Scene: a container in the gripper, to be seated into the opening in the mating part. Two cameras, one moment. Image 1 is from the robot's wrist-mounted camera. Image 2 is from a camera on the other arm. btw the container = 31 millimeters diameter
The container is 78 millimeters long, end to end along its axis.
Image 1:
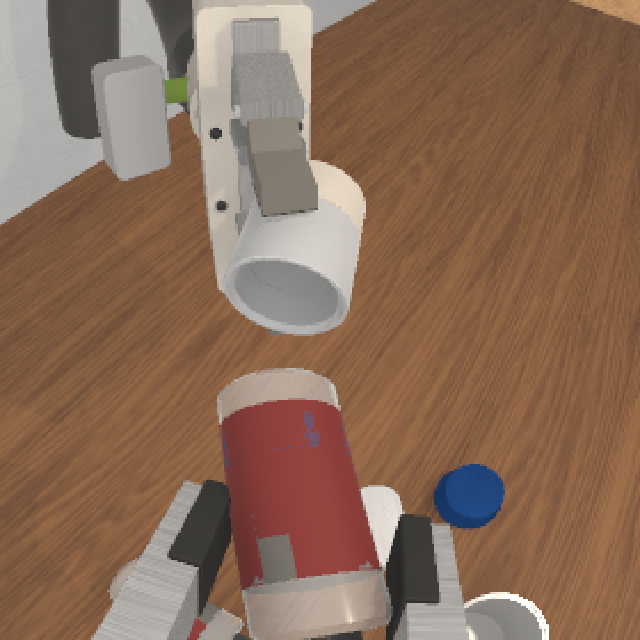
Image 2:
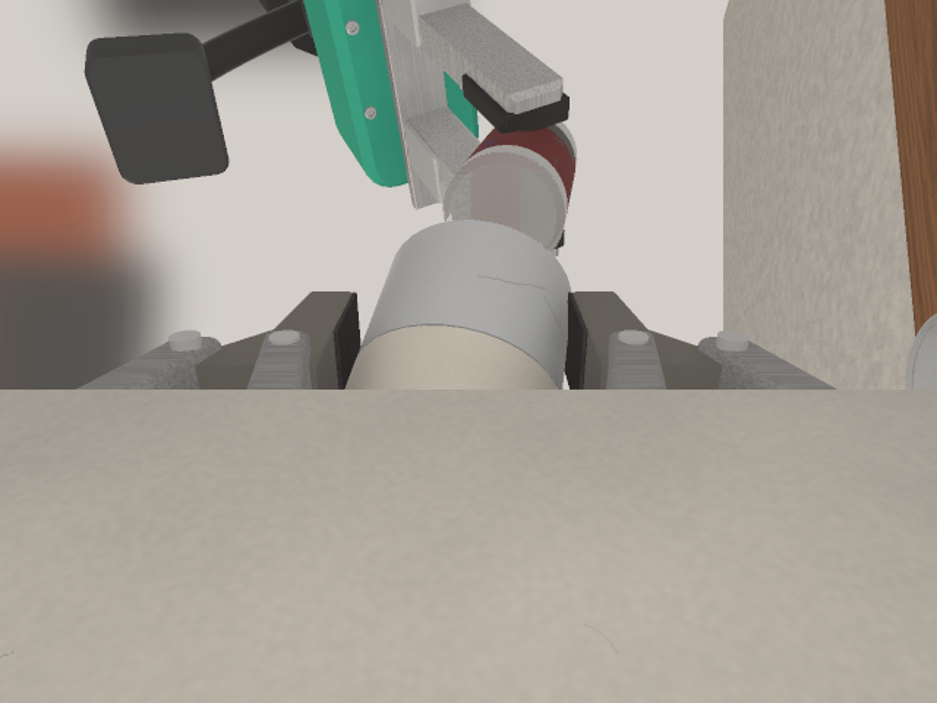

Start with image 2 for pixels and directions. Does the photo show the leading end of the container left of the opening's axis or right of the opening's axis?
Right
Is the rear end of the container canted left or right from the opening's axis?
Right
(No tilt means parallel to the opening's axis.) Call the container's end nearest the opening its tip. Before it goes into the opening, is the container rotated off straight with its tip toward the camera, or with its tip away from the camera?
It's rotated with its tip toward the camera.
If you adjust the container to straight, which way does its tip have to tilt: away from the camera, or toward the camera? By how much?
Away from the camera, 19 degrees
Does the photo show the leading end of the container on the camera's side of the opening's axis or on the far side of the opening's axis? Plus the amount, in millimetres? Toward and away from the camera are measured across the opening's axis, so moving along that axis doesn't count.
Far side, 4.1 mm
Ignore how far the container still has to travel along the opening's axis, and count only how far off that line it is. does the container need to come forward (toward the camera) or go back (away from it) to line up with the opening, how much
forward, 4.1 mm
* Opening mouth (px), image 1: (284, 299)
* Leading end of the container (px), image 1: (275, 392)
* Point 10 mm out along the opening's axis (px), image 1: (277, 326)
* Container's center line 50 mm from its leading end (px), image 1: (310, 573)
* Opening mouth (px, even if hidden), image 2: (479, 292)
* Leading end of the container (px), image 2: (501, 217)
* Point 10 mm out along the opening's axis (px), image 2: (487, 261)
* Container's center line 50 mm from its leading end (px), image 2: (525, 168)
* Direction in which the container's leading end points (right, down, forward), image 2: [-0.18, 0.48, -0.86]
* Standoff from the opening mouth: 31.2 mm
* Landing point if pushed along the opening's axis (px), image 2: (481, 306)
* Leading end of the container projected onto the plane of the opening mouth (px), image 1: (298, 302)
